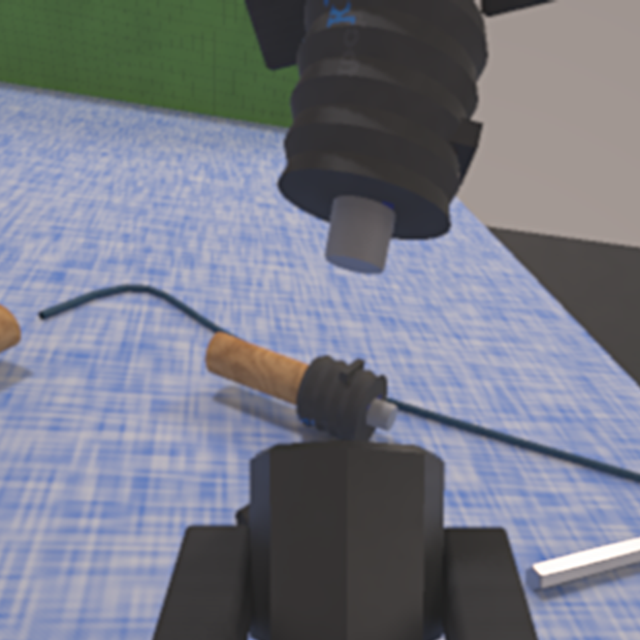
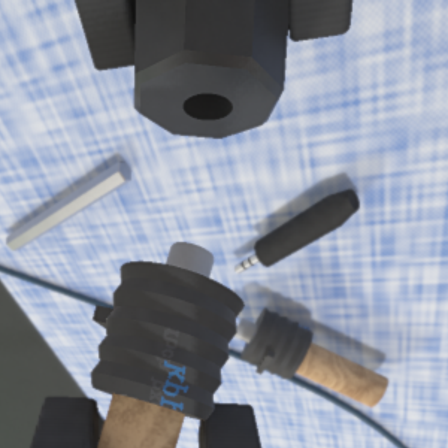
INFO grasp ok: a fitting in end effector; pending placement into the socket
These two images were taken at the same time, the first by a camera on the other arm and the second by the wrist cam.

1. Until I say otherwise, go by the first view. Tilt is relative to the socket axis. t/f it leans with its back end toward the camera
true
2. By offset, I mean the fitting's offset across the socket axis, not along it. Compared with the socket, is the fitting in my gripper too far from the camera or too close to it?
It's too close to the camera.
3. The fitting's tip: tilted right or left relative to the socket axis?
Left
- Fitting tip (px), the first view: [354, 265]
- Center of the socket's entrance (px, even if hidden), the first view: [345, 453]
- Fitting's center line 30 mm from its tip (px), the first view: [401, 13]
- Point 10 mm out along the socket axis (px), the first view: [345, 382]
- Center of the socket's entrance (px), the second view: [207, 107]
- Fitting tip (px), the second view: [193, 252]
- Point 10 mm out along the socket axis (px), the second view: [205, 166]
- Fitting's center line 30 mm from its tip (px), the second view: [148, 407]
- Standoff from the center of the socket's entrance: 25.4 mm
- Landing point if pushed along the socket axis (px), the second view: [199, 103]
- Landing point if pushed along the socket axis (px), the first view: [353, 452]
